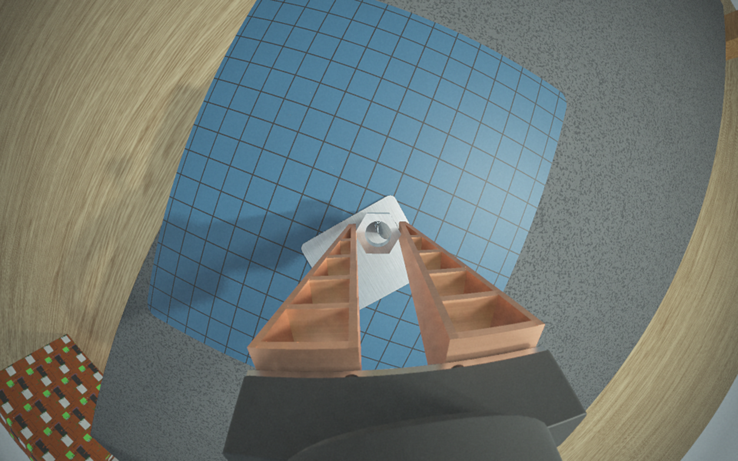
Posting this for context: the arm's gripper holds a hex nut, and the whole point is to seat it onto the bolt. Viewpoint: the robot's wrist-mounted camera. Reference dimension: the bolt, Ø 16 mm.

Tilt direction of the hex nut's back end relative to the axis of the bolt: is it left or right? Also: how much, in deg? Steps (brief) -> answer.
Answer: Leading end at (378,231)
10 mm back along its center line: (378,233)
If it were straight, that would be at (379,233)
The difference has a component of 1.2 px left
At about 1.55 px/mm, that's 1.2 / 1.55 = 0.8 mm
Its back end leans asin(0.8 / 10) = 5° that way, so its leading end points right
Answer: left, 5 deg
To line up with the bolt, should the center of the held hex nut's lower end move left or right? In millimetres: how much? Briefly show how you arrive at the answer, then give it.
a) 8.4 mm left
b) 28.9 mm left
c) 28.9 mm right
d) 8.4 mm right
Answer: Leading end at (378,231), bolt at (387,229)
Gap along the axis ≈ 18.2 mm
Pushed straight on, it lands at (376,228)
Its miss has a component of 11.4 px left
Scale that way ≈ 1.35 px/mm
Offset = 11.4 / 1.35 = 8.4 mm
Answer: d
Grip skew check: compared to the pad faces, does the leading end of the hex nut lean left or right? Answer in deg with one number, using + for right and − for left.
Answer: 5
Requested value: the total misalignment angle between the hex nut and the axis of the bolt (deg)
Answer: 5 deg
